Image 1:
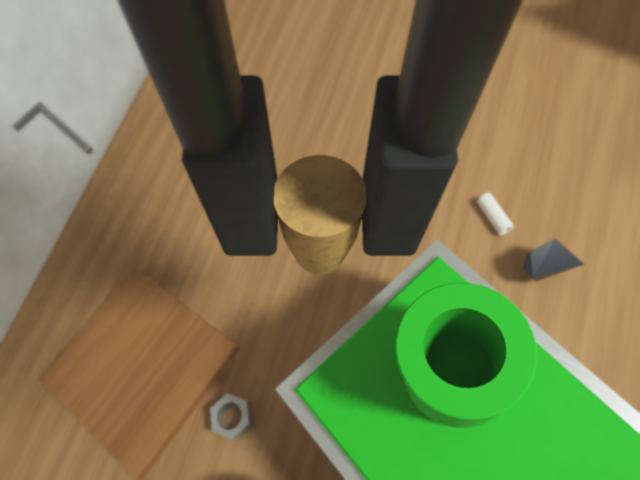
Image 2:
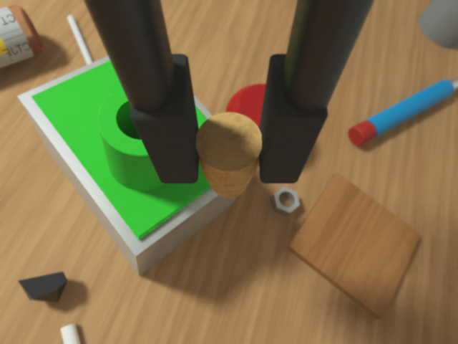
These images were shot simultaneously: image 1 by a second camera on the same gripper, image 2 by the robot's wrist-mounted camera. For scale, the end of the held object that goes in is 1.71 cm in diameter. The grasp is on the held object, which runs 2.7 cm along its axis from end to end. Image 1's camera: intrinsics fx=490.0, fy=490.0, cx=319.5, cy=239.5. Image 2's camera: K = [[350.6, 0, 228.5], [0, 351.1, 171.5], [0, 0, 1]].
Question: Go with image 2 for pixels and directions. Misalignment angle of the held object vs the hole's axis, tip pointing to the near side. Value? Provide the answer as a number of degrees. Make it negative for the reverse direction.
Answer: -2

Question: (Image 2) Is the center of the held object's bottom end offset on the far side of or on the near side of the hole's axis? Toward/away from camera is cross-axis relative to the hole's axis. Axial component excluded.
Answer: near side

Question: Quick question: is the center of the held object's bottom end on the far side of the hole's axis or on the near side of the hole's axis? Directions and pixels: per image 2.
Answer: near side

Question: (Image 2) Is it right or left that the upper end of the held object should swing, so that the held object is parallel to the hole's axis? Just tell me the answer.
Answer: right

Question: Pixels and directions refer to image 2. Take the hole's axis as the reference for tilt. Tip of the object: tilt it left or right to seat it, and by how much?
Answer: Left by 12°

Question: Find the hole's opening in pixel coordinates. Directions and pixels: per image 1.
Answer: [464, 346]

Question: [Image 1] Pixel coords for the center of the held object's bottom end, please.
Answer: [319, 249]

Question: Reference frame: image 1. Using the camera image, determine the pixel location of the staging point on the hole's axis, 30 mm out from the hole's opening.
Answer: [474, 310]

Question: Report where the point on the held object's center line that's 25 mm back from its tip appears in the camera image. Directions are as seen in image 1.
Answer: [319, 200]

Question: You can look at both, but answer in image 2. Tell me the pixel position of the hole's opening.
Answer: [141, 118]

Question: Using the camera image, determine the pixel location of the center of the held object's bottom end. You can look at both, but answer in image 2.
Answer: [229, 179]

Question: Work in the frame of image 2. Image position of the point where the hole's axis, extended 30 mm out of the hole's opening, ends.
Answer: [139, 62]

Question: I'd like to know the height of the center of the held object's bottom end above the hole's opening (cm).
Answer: 0.6 cm

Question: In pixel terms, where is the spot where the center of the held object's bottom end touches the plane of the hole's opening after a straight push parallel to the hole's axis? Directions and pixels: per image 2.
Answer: [225, 185]

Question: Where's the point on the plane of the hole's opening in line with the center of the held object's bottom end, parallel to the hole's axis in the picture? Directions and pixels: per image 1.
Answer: [324, 257]
